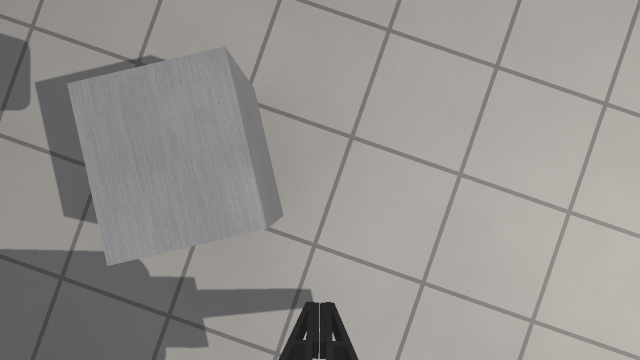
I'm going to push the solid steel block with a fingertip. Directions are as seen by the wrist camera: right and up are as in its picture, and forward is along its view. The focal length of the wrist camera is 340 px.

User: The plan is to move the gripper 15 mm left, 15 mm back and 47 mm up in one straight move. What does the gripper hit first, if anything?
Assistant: The solid steel block
